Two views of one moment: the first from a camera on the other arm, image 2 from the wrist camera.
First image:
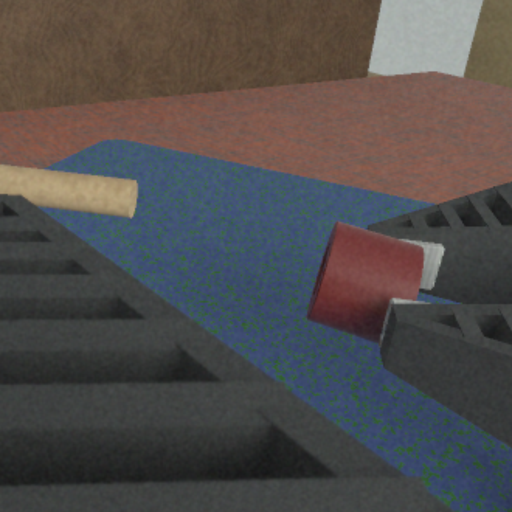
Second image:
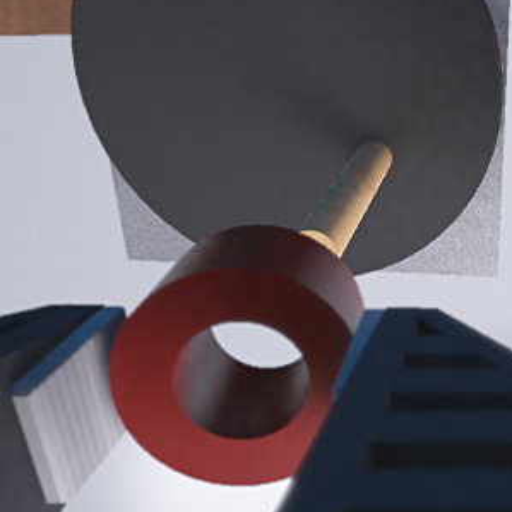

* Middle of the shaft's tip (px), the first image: (133, 199)
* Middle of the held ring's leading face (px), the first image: (321, 269)
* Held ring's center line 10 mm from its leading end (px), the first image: (367, 284)
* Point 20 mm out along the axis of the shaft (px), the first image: (220, 209)
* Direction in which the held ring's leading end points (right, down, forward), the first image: [-0.94, -0.29, 0.20]
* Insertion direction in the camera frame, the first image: [-0.99, -0.12, 0.10]
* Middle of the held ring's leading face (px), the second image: (266, 319)
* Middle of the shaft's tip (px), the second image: (312, 254)
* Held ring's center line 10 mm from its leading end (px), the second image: (254, 351)
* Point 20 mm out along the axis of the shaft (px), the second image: (280, 303)
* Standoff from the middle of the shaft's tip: 43.2 mm
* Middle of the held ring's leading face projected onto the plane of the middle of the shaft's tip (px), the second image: (340, 205)
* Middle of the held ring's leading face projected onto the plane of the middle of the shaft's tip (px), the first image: (126, 245)
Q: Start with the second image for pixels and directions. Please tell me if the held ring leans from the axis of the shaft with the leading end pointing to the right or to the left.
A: Left
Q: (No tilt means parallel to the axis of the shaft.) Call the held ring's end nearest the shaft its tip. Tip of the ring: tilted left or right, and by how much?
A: Left by 10°
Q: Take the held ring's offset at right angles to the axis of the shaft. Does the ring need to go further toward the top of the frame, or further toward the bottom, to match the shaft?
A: Further toward the bottom
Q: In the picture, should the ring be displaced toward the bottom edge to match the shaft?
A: Yes
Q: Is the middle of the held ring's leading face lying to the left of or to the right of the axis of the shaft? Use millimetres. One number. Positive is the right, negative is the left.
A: 6.0
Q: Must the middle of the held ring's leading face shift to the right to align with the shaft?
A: No
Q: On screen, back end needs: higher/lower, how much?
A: Lower, 6°
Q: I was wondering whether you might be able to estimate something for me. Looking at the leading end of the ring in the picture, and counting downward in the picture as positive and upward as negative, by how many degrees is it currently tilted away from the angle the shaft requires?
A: +6°
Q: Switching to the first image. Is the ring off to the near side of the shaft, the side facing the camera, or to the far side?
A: near
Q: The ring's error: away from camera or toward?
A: Toward the camera.
